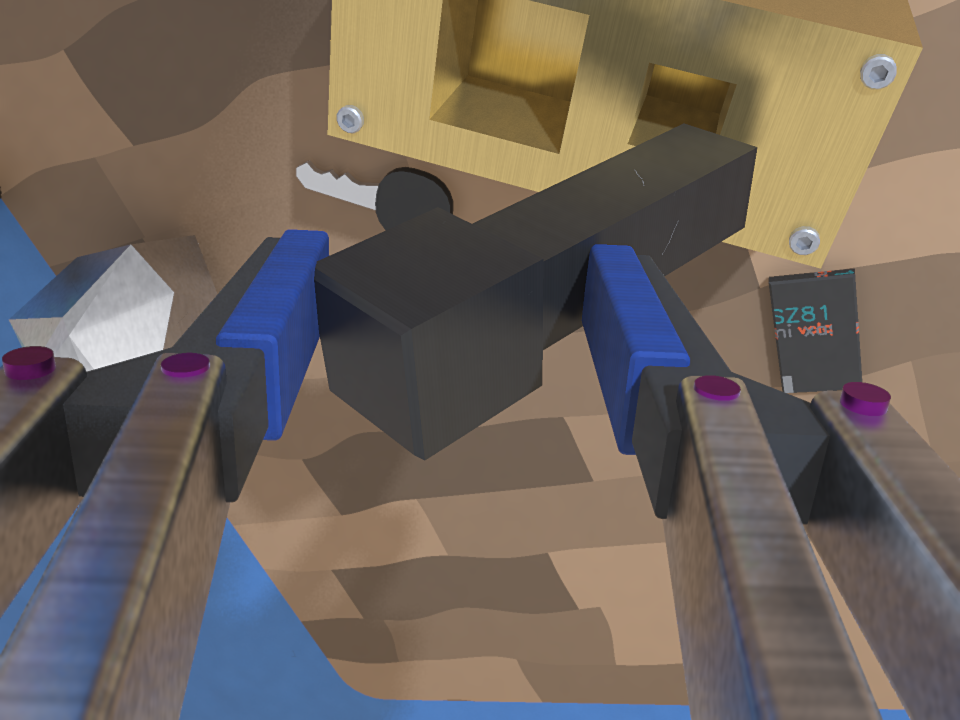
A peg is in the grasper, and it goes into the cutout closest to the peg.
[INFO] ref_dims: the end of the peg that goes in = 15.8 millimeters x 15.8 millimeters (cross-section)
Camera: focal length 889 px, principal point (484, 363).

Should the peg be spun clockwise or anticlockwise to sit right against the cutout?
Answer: clockwise
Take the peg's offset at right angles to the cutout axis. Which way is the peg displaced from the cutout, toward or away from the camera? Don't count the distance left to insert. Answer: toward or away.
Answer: away
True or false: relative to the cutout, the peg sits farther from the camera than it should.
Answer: True
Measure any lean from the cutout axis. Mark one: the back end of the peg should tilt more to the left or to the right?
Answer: right
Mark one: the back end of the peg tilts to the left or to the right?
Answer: left
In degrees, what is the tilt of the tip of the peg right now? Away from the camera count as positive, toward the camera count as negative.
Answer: -4°
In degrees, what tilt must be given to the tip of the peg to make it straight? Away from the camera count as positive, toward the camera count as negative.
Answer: +4°
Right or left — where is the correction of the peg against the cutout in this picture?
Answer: Left
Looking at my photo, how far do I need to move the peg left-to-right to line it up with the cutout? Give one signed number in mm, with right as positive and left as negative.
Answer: -9.2 mm
